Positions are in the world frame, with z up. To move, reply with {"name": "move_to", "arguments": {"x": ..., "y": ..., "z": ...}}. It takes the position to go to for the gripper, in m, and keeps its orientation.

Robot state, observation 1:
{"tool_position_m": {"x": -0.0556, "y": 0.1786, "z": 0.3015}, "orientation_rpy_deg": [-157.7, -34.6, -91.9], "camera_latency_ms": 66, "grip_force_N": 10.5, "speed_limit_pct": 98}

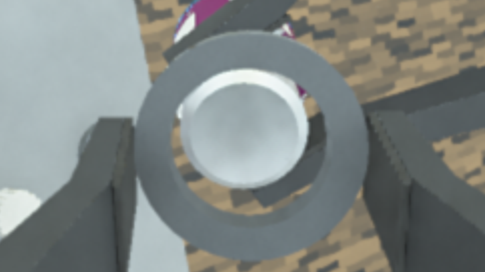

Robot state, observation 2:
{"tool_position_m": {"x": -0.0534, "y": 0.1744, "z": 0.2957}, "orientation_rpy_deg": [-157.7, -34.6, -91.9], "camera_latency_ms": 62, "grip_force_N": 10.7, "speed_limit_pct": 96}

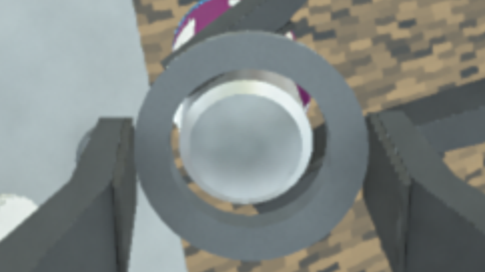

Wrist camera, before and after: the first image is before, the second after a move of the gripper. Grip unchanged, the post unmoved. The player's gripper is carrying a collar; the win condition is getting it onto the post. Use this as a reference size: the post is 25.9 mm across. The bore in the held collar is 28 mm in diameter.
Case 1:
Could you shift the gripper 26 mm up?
{"name": "move_to", "arguments": {"x": -0.0534, "y": 0.1744, "z": 0.3217}}
